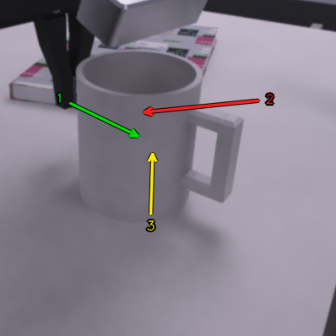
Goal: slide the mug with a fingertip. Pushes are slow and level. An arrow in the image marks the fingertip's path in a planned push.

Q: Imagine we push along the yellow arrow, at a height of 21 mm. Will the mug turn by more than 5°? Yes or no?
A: Yes
